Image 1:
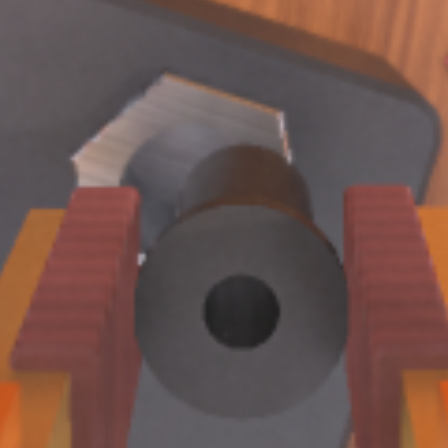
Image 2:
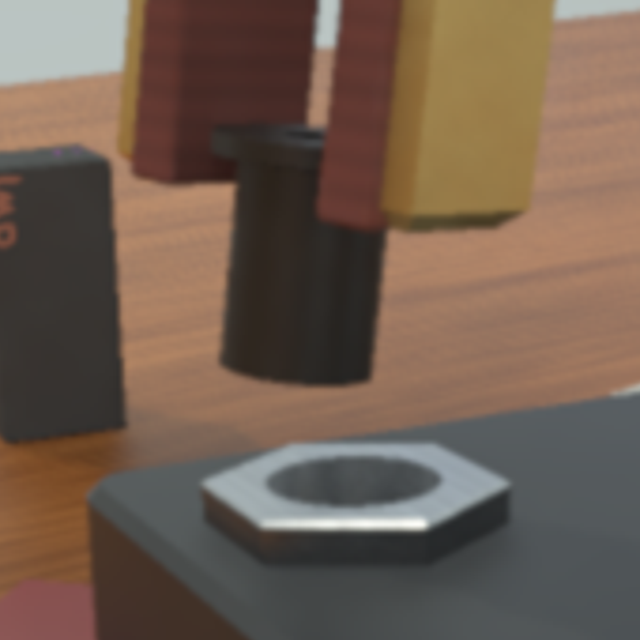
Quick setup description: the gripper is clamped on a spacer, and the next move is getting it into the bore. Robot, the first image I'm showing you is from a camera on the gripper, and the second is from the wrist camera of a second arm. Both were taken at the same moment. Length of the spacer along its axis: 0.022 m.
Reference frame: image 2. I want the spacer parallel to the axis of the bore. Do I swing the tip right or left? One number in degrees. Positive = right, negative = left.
7.7

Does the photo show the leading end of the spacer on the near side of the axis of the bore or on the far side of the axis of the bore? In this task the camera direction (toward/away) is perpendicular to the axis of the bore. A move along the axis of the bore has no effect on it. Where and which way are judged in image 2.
Far side

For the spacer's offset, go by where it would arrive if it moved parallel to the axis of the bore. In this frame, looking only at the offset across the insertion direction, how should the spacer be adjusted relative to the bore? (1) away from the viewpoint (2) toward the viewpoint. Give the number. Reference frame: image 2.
2
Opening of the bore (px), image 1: (188, 197)
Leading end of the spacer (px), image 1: (245, 210)
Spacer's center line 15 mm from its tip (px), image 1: (242, 275)
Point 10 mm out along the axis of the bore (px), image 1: (189, 223)
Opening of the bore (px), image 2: (353, 480)
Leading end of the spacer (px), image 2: (295, 369)
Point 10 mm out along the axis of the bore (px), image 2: (349, 376)
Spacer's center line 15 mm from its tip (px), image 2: (311, 211)
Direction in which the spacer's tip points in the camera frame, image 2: [-0.07, 0.97, 0.22]
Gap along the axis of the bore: 10 mm
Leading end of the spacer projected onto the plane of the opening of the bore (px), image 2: (299, 471)
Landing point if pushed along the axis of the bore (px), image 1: (240, 185)
